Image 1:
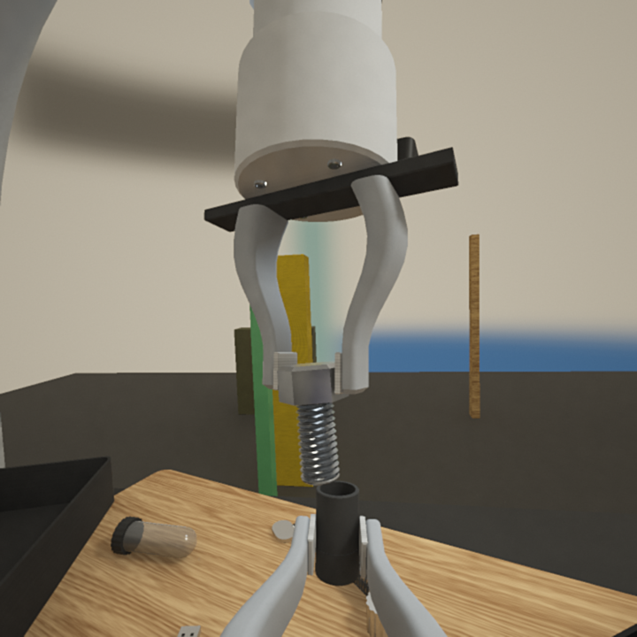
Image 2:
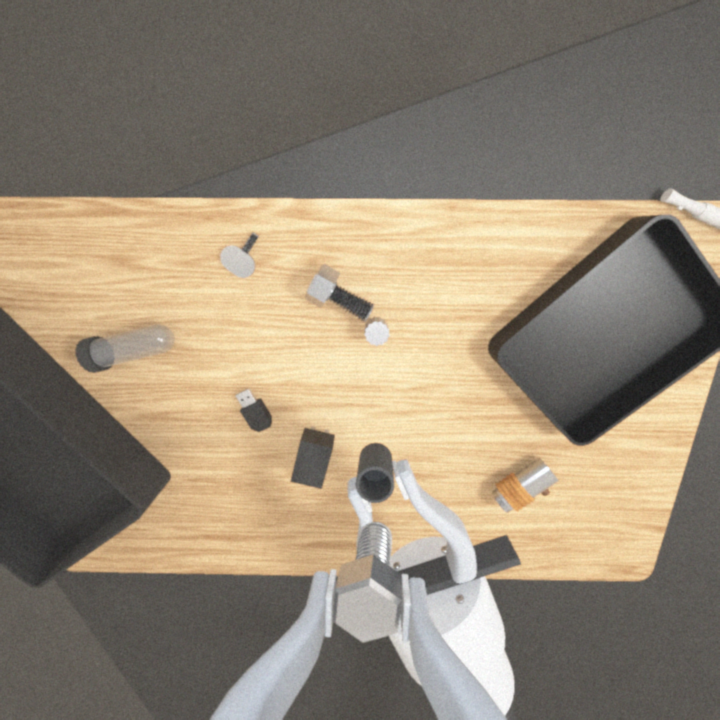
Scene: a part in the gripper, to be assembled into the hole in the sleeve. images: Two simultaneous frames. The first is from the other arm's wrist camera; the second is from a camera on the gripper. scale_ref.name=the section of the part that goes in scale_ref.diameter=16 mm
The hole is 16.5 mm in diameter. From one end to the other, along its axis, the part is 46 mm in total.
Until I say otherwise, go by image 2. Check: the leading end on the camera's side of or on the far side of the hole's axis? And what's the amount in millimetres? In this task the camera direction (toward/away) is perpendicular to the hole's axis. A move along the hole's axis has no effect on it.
far side, 20 mm

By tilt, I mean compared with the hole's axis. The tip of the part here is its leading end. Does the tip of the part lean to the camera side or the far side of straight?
It leans to the camera side, by 4°.

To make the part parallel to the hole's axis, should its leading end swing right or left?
left

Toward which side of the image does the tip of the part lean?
Right
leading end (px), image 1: (320, 477)
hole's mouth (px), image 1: (337, 488)
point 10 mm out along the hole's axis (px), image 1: (337, 465)
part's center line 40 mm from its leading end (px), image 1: (312, 378)
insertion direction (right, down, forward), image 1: [-0.01, 0.99, -0.11]
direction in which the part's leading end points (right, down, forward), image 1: [0.08, 0.99, -0.08]
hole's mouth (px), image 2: (375, 485)
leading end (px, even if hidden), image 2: (376, 535)
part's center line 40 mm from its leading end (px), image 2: (367, 602)
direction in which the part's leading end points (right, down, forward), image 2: [0.12, -0.20, 0.97]
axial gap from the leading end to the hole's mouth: 11 mm
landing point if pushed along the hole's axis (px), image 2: (376, 522)
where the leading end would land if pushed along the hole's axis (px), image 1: (320, 506)

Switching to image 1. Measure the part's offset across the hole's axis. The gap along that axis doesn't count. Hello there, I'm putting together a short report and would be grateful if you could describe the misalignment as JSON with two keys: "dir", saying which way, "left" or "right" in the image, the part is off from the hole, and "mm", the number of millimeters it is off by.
{"dir": "left", "mm": 7}

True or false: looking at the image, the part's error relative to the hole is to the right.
False
